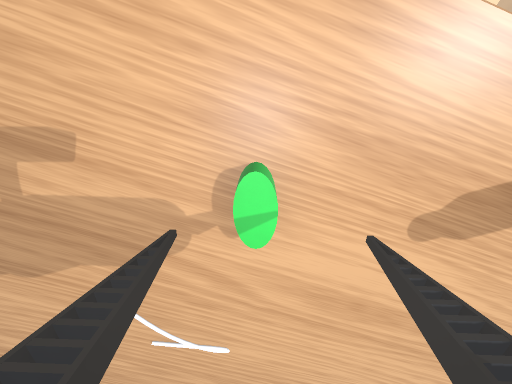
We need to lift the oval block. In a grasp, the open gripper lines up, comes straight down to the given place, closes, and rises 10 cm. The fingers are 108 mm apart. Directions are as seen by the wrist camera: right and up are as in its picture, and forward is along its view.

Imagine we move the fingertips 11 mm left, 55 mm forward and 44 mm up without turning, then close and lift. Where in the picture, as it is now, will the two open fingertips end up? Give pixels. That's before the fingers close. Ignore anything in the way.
(187, 166) and (320, 170)

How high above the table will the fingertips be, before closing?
12 mm

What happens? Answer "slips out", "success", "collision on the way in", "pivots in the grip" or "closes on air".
slips out

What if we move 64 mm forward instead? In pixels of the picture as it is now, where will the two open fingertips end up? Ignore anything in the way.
(202, 219) and (329, 223)

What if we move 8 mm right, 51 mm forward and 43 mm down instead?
(209, 274) and (345, 279)

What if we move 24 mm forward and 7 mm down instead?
(188, 236) and (349, 241)

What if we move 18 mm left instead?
(144, 232) and (334, 238)
